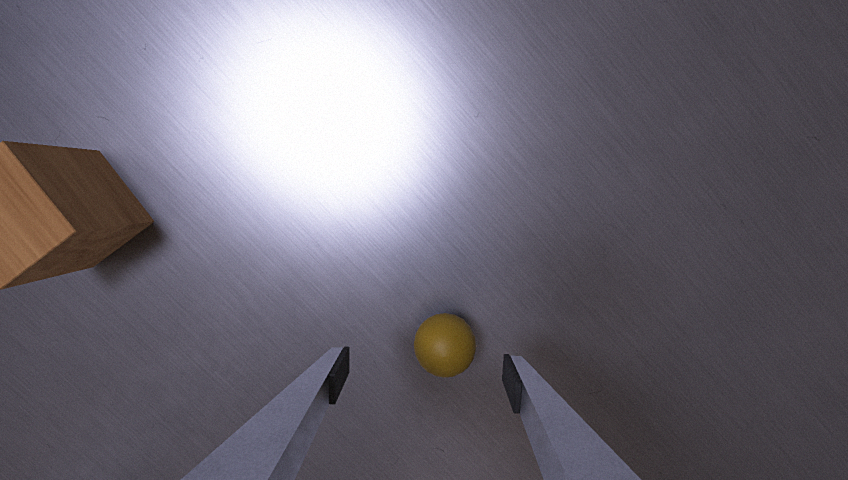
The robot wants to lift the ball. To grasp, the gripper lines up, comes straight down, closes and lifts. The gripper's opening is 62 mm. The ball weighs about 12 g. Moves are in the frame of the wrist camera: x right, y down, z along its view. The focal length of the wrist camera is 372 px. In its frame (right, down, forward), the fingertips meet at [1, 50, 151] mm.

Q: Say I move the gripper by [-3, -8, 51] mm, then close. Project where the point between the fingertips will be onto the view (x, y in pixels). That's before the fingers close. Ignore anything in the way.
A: [419, 316]

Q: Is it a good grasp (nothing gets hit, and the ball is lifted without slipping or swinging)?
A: No
